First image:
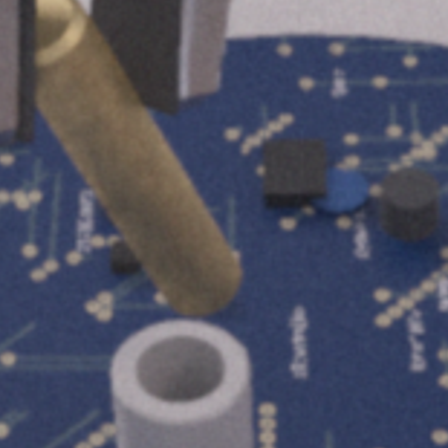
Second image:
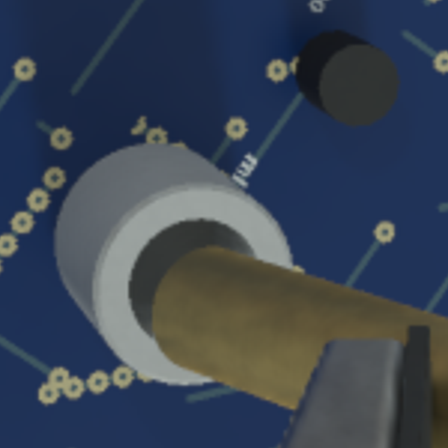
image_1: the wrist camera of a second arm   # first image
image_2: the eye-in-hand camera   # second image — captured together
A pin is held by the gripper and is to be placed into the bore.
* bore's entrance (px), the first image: [180, 369]
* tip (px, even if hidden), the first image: [204, 285]
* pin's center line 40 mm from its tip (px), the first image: [68, 70]
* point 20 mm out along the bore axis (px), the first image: [172, 237]
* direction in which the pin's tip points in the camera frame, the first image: [0.35, 0.56, 0.75]
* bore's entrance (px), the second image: [195, 285]
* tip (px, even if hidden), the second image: [197, 306]
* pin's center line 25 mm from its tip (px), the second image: [417, 381]
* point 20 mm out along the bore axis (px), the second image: [259, 352]
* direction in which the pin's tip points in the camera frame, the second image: [-0.64, -0.05, 0.77]
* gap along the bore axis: 12.7 mm
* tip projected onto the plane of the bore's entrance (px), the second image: [160, 265]
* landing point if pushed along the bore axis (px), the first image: [209, 367]

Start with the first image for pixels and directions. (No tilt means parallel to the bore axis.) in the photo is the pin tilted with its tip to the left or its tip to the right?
right

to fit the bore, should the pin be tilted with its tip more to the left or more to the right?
left

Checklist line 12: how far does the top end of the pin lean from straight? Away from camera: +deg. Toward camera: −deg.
-12°

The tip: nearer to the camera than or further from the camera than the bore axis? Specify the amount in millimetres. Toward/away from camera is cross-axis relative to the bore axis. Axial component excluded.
further, 0.1 mm

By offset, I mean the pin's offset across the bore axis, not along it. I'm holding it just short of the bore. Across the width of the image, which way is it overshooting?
To the right.

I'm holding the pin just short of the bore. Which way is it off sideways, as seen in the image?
Right.
